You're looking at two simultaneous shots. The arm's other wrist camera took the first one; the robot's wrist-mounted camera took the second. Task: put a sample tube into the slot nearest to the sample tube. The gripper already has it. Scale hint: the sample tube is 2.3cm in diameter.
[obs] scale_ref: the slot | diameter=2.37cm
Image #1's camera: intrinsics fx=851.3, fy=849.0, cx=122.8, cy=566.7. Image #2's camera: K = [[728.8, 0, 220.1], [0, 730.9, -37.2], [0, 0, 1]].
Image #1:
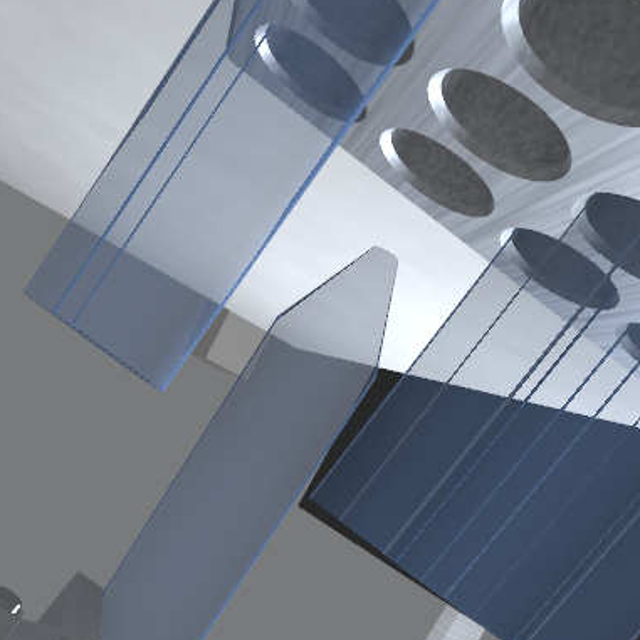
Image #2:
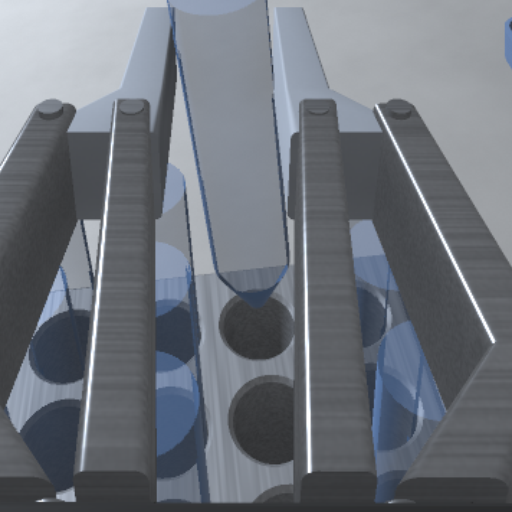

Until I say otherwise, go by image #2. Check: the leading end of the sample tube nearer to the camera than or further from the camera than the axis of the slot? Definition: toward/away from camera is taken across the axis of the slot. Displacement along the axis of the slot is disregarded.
Nearer
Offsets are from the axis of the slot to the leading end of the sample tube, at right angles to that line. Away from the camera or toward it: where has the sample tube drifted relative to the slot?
Toward it
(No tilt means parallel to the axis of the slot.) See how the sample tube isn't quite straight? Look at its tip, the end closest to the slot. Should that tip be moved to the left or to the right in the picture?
Left
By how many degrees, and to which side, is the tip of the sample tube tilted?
3° to the right
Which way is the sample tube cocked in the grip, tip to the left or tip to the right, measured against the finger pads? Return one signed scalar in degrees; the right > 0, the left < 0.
6
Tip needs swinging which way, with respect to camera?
Toward the camera.
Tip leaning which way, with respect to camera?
Away from the camera.
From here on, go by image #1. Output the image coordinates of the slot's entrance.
(436, 174)
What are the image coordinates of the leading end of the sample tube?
(385, 255)
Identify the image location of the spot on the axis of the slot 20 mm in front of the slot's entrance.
(371, 261)
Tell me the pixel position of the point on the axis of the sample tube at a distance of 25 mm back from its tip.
(313, 366)
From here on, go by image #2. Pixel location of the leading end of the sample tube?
(256, 299)
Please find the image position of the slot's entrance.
(258, 323)
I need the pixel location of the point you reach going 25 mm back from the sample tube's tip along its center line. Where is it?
(250, 248)
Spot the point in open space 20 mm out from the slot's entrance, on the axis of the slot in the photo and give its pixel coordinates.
(257, 282)
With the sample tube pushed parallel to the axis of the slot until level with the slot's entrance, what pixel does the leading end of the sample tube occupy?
(258, 338)
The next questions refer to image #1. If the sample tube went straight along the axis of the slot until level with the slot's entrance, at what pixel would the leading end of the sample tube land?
(448, 170)
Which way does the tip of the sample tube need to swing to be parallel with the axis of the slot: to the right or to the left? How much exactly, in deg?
4 deg right
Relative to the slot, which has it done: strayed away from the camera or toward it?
toward
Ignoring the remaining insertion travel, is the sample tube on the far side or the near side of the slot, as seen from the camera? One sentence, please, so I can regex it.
It is on the near side.
